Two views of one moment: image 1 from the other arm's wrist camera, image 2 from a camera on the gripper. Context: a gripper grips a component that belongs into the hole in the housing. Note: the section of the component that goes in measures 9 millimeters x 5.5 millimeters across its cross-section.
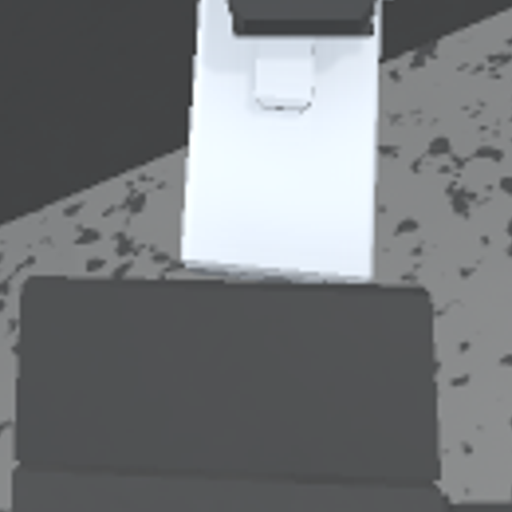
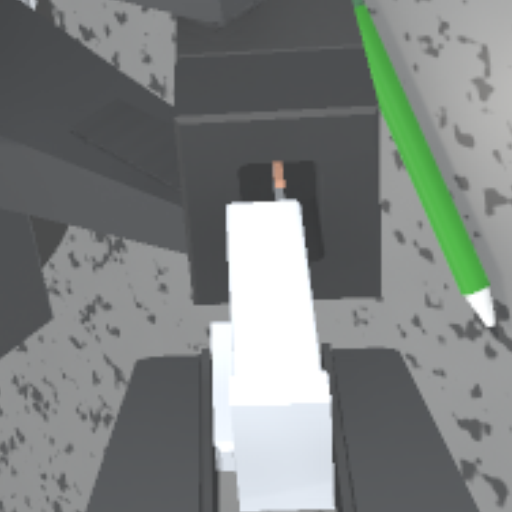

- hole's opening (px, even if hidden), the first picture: [231, 289]
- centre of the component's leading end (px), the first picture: [276, 279]
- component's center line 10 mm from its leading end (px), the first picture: [287, 72]
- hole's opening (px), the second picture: [281, 214]
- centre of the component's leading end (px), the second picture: [265, 242]
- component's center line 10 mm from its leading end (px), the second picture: [275, 359]
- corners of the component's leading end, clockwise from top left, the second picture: [225, 200], [299, 196], [303, 281], [232, 285]
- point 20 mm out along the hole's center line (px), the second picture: [307, 460]
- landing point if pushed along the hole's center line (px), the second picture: [264, 237]
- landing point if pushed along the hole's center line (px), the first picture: [276, 289]
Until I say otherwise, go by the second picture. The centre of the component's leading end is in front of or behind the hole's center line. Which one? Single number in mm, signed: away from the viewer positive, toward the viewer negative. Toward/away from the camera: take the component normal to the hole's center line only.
2.2
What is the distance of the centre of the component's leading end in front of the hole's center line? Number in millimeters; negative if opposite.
-2.2
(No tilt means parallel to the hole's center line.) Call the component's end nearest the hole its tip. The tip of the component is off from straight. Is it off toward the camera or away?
toward
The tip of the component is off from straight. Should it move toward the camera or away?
away
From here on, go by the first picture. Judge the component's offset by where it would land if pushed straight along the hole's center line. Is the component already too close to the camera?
Yes
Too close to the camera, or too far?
Too close.
